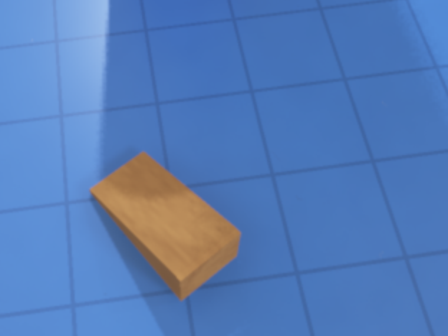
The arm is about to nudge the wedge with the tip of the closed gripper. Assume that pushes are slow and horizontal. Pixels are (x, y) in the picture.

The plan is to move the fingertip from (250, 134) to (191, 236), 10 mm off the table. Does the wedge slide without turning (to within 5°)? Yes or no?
No

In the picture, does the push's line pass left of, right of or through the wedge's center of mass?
Right of it

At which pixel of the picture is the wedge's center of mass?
(172, 228)

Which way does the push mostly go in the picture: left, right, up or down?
down
